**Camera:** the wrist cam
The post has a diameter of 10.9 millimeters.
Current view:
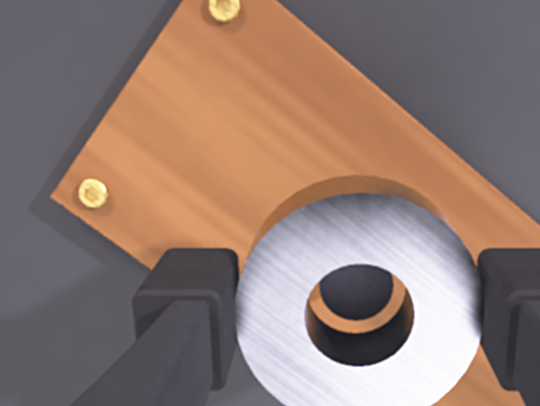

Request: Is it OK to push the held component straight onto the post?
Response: Yes. It's lined up and straight, so guide it straight on.
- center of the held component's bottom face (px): (355, 286)
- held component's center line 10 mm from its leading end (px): (358, 311)
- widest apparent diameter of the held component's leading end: 224 px
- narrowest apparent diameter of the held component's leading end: 211 px
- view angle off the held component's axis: 19°
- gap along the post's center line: 3.0 mm
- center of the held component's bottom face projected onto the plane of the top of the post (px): (355, 280)
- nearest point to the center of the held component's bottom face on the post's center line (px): (357, 292)
